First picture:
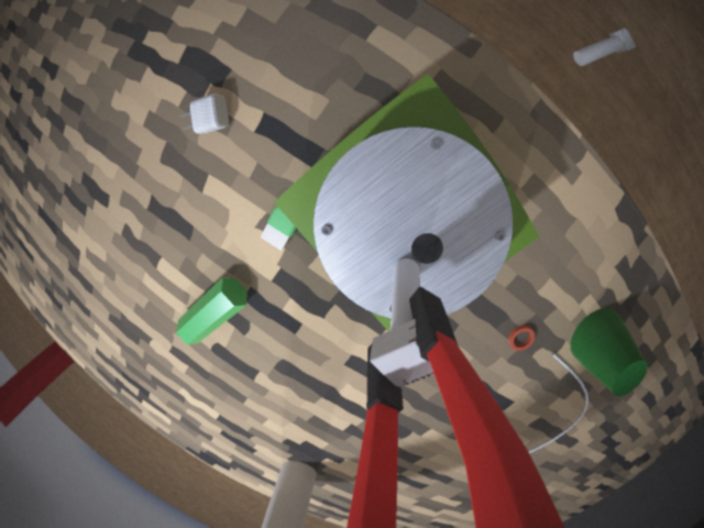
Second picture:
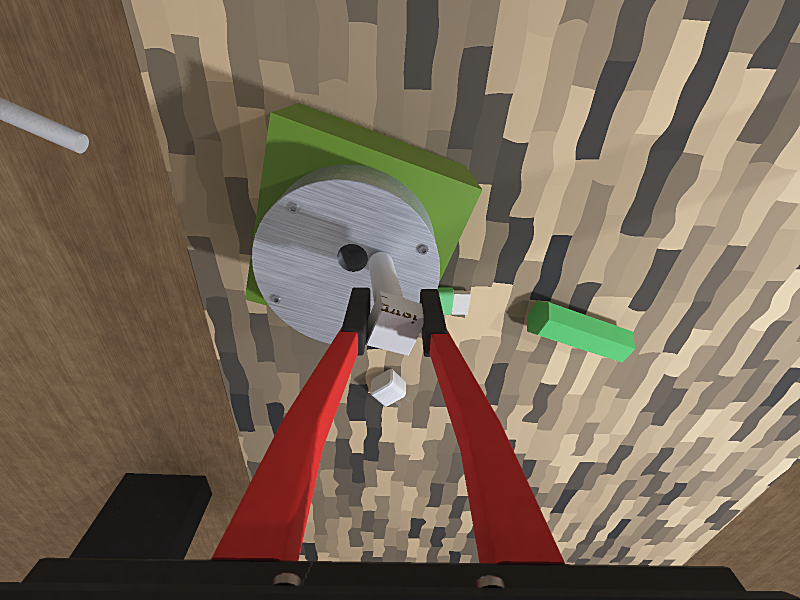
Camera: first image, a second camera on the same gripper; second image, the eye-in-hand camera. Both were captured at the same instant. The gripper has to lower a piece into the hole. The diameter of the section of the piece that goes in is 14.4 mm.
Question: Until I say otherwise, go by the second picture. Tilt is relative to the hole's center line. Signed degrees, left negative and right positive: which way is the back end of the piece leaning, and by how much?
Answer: +7°

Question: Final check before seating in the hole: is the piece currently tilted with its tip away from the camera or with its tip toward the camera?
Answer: It is tilted with its tip 5° away from the camera.

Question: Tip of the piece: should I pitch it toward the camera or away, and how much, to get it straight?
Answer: Toward, 5°

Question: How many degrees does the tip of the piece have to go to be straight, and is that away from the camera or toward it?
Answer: 5°, toward the camera

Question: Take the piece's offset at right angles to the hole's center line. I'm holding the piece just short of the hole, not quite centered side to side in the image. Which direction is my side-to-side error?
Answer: Rightward.

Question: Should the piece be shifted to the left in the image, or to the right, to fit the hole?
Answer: It should be shifted to the left.

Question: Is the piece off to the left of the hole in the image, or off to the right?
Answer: It's off to the right.
